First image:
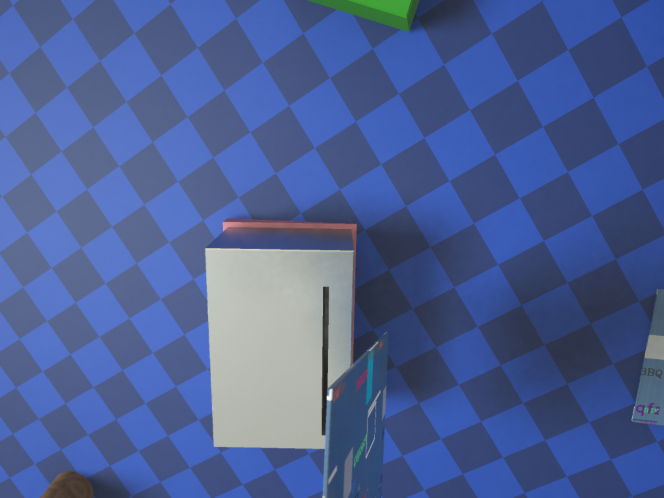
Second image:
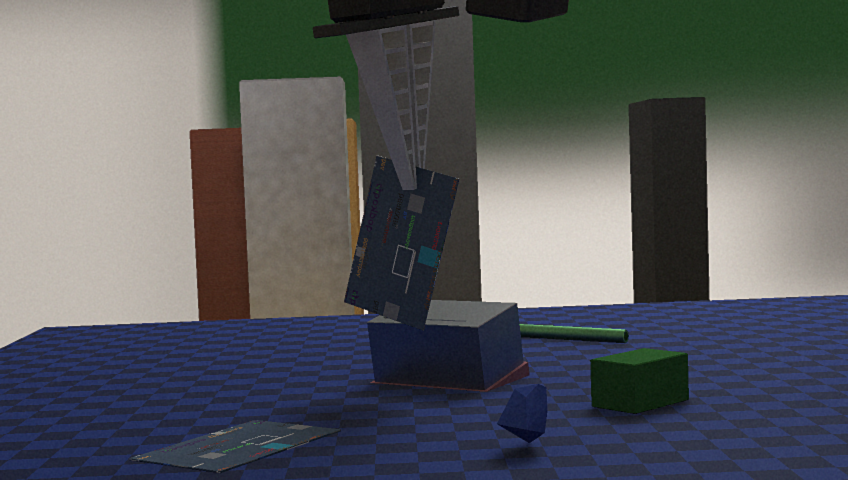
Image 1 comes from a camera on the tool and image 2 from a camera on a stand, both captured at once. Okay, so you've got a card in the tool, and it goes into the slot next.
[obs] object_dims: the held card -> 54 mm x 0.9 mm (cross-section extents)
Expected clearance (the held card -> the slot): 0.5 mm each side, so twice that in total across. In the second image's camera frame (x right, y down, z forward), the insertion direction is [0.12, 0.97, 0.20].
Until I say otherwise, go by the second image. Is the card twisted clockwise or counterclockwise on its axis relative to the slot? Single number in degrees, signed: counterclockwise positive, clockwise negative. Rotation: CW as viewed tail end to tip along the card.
0.0

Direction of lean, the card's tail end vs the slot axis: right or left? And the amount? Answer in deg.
19.8° right

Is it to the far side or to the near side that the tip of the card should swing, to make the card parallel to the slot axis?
far side

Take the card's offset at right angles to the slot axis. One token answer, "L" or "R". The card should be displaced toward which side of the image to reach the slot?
R

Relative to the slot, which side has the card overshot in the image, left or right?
Left

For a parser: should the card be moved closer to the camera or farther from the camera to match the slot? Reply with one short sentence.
It should be moved farther from the camera.

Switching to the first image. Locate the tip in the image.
(383, 413)

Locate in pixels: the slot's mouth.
(325, 363)

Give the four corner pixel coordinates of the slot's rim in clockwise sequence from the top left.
(323, 287), (329, 287), (327, 434), (321, 434)

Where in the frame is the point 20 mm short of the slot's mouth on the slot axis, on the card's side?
(323, 393)

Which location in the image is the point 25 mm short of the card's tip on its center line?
(373, 436)

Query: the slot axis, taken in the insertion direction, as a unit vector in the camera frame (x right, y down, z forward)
[0.01, -0.23, 0.97]

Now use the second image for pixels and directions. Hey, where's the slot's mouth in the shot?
(424, 319)

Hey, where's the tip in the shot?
(383, 316)

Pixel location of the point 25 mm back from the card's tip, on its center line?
(392, 273)

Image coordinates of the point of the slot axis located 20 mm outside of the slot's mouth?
(419, 285)

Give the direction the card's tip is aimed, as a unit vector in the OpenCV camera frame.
[-0.22, 0.96, 0.15]

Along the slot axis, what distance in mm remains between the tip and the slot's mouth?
7 mm

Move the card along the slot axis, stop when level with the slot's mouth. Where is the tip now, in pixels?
(384, 328)

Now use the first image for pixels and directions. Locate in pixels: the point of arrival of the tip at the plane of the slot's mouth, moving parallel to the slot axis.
(382, 401)

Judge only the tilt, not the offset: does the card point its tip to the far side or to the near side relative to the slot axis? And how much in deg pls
16.6° to the far side

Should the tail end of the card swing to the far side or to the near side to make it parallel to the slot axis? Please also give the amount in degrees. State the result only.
16.6° to the far side
